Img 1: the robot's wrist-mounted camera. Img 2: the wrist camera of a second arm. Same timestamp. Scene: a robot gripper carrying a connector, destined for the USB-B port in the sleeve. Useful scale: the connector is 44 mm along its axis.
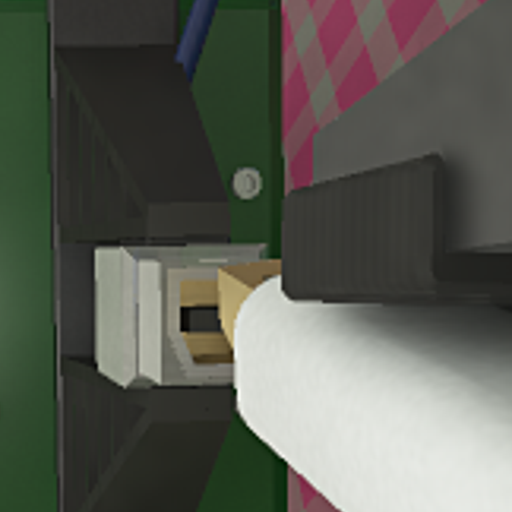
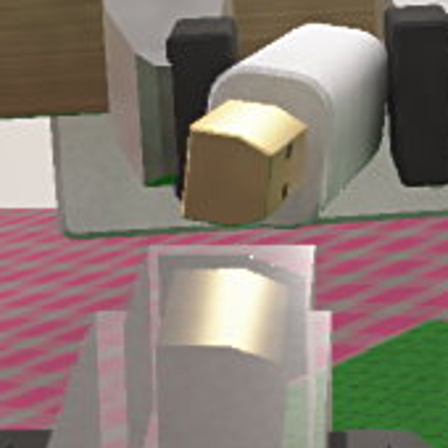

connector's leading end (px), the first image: (269, 306)
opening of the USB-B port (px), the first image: (225, 321)
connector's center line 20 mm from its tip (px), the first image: (391, 384)
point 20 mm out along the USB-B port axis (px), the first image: (283, 333)
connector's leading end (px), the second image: (226, 180)
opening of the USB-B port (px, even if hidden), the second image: (233, 326)
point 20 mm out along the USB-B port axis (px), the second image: (252, 220)
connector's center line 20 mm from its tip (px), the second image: (288, 131)
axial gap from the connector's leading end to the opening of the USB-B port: 23.8 mm
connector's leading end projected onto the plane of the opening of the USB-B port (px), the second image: (199, 299)
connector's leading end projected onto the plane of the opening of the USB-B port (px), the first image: (203, 297)

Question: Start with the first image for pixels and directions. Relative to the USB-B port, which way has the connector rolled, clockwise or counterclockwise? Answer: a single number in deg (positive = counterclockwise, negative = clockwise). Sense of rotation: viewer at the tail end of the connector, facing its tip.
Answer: 6

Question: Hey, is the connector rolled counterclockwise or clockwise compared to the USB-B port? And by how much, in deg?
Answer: counterclockwise, 6 deg

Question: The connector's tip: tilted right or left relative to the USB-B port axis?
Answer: left

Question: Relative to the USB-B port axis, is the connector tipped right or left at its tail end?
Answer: right

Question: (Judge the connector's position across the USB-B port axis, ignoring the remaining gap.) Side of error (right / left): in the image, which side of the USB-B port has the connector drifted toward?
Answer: Left

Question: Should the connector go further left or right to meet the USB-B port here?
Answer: right

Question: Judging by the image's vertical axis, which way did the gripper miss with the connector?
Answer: Up

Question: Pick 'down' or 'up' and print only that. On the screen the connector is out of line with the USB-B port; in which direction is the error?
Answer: up

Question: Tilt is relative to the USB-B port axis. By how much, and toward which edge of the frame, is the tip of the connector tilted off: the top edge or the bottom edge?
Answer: 12° toward the top edge

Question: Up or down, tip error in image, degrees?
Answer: Up 12°

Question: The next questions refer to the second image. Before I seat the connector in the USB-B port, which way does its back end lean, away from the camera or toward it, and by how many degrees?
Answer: Away from the camera, by 4 degrees.

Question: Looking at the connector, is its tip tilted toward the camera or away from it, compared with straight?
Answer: toward
